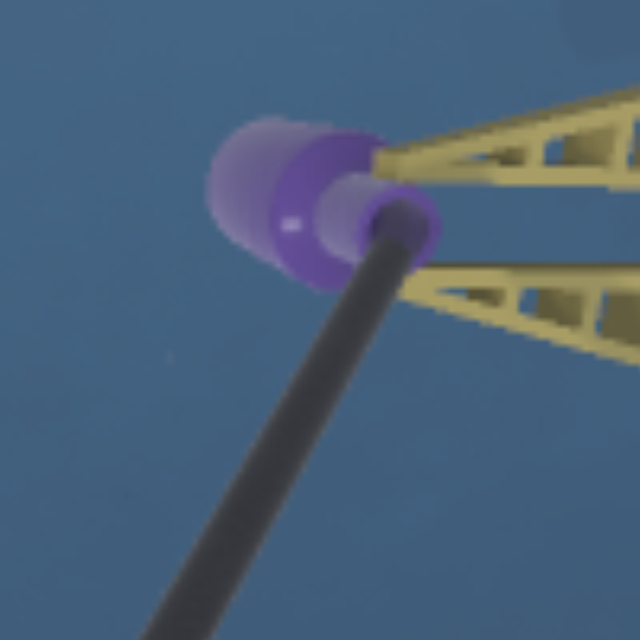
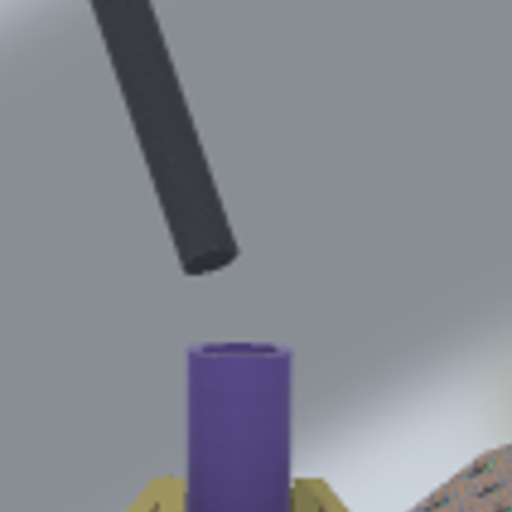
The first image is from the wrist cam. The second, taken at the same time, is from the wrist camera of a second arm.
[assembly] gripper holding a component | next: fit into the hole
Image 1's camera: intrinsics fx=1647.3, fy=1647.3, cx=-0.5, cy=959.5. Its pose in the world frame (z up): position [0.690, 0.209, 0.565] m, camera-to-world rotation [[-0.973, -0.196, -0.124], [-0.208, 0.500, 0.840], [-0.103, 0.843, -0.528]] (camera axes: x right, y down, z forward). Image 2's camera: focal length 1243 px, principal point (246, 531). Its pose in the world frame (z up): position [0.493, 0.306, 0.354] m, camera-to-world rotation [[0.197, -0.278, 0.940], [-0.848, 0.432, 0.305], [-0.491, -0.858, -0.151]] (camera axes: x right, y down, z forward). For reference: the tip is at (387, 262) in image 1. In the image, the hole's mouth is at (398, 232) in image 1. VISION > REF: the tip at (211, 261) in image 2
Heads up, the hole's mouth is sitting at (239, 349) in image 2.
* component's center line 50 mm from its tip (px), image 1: (285, 444)
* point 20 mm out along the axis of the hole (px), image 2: (241, 159)
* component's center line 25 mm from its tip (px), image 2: (140, 60)
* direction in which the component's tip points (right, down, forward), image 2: [0.32, 0.94, -0.13]
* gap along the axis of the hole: 9.2 mm
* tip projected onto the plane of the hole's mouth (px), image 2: (211, 344)
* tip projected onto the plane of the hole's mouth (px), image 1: (372, 256)
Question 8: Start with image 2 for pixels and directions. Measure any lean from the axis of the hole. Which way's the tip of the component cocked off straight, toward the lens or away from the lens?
Toward
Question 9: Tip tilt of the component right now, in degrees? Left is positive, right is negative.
-19°
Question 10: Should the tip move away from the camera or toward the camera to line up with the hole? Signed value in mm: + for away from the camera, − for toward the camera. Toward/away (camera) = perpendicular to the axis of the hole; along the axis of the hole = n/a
-3.3
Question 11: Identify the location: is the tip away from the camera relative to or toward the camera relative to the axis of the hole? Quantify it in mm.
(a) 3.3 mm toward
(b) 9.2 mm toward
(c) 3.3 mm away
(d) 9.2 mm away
c
